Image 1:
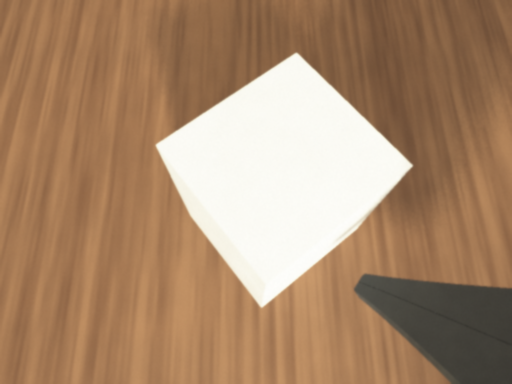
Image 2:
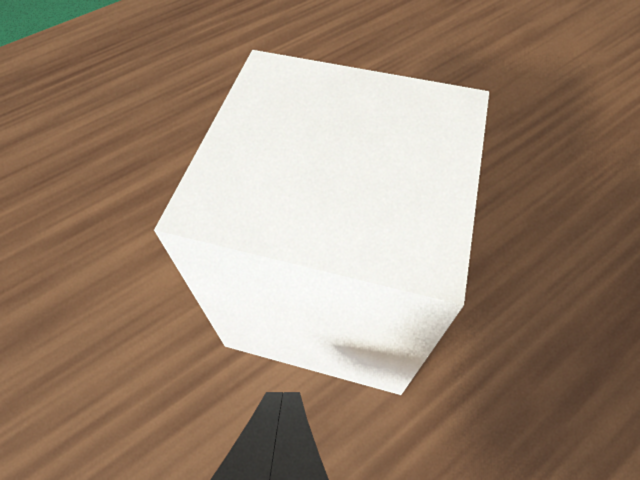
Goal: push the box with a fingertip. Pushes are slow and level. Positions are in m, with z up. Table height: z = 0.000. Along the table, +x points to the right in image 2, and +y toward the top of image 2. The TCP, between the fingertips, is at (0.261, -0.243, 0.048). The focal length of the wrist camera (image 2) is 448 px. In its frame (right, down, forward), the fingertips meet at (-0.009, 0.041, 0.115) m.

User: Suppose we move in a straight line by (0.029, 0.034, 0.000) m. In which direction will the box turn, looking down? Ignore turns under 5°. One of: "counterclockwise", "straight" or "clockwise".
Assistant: counterclockwise
